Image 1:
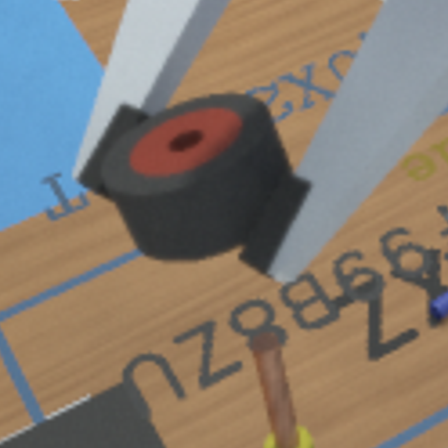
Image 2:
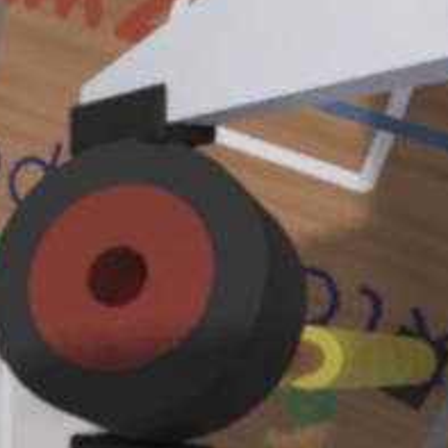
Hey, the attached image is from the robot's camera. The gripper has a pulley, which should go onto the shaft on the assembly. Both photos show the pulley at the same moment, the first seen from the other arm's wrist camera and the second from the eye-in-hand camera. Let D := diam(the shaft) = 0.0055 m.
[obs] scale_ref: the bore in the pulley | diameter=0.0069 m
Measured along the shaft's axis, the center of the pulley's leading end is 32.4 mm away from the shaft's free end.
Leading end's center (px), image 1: [216, 210]
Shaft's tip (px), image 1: [264, 342]
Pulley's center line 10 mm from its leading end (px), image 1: [196, 166]
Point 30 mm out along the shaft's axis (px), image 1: [238, 228]
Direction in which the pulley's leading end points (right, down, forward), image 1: [0.26, 0.81, 0.52]
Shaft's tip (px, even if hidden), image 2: [250, 355]
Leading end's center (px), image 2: [169, 311]
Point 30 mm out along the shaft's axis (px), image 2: [175, 352]
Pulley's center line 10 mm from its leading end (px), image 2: [136, 289]
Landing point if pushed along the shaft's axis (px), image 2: [250, 320]
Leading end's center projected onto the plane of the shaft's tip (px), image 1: [246, 333]

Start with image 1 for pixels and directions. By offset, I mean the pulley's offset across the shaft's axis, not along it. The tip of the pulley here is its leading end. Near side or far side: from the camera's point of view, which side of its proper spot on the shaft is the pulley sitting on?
Far side

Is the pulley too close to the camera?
No.

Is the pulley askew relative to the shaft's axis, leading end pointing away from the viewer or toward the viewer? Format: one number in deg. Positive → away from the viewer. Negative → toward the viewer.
-8

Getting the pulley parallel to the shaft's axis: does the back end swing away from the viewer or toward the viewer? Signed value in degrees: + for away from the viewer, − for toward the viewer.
-8

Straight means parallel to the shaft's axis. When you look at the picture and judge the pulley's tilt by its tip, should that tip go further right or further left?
The tip should go further left.

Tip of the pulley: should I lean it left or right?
Left.

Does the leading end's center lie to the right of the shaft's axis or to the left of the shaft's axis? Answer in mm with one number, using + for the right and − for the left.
-3.1
